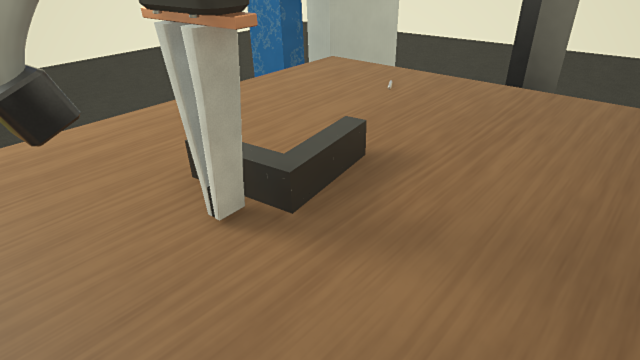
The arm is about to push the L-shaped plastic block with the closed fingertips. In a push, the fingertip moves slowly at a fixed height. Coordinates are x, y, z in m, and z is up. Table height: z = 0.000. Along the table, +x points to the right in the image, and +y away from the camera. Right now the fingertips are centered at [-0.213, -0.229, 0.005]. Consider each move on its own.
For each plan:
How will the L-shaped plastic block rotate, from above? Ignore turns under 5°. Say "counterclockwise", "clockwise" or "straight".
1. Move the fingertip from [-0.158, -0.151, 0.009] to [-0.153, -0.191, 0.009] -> clockwise
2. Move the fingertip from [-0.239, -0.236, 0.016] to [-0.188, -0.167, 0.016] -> clockwise
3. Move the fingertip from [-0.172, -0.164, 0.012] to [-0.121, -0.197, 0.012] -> clockwise
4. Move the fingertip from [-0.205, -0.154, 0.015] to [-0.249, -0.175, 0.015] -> counterclockwise
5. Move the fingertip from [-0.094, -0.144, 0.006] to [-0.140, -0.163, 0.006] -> counterclockwise
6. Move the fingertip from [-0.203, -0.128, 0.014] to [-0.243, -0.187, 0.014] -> counterclockwise
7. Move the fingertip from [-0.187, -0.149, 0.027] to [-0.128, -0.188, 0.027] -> clockwise
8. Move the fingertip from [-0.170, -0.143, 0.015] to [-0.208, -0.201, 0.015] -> counterclockwise
